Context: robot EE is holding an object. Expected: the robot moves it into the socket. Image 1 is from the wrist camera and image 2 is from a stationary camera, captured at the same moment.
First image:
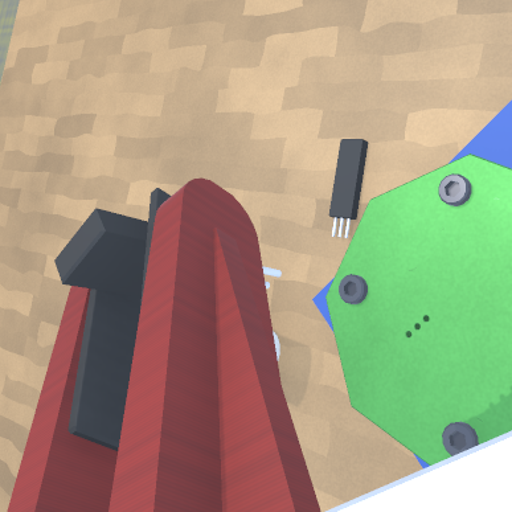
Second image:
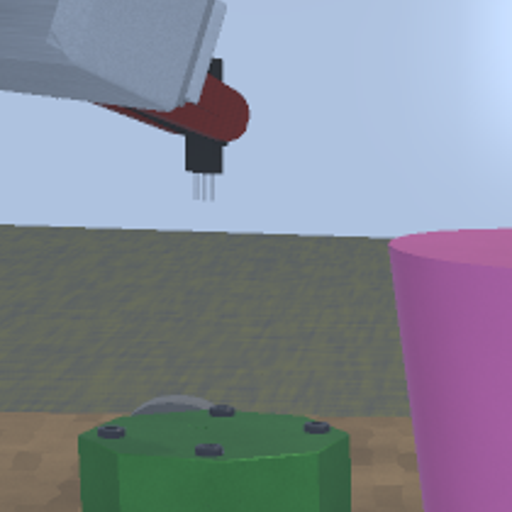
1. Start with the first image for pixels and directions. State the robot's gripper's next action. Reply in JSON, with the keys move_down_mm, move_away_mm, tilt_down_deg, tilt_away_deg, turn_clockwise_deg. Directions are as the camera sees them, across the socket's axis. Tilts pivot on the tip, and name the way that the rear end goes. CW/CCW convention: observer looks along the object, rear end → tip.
{"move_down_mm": 3.4, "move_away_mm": 4.0, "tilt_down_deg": 2, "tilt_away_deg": -1, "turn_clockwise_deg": -1}

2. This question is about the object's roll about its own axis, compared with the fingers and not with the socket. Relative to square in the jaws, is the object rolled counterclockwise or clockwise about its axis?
Counterclockwise
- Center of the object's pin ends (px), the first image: (267, 285)
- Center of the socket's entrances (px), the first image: (417, 326)
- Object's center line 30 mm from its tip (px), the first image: (96, 249)
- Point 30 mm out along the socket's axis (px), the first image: (337, 316)
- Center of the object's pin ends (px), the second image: (204, 200)
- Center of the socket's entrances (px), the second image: (197, 426)
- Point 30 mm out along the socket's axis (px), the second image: (193, 304)
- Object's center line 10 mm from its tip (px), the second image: (203, 157)
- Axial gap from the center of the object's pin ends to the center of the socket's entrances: 55.0 mm
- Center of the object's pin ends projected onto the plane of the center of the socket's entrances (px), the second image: (211, 429)
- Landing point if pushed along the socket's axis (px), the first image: (436, 312)

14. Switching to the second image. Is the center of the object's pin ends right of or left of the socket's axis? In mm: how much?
Right, 3.3 mm
